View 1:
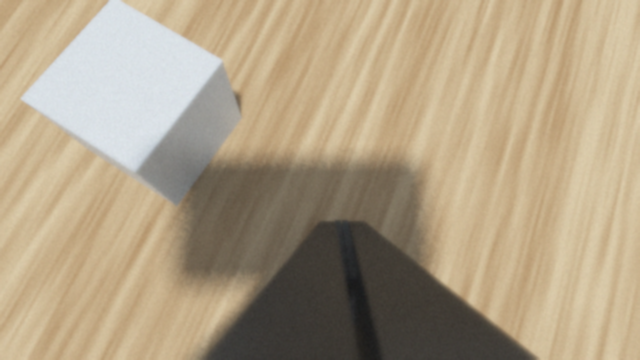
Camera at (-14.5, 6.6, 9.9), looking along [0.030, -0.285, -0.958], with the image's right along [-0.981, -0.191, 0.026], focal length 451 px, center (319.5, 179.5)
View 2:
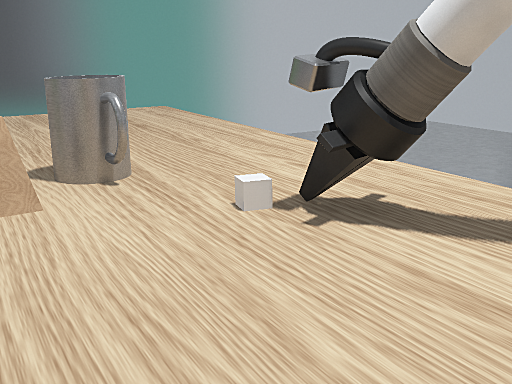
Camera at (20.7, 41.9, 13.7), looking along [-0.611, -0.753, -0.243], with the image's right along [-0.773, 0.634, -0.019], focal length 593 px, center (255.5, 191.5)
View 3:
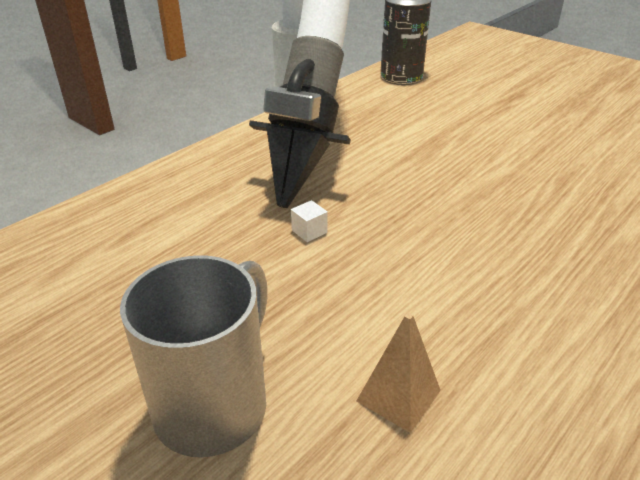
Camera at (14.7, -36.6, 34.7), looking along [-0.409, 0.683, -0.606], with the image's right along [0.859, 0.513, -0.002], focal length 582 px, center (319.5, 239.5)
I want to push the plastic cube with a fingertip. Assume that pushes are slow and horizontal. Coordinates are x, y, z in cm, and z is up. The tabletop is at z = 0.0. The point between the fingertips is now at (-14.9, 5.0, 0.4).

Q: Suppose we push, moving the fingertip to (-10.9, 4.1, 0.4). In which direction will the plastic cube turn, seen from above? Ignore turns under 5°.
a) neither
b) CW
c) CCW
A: b
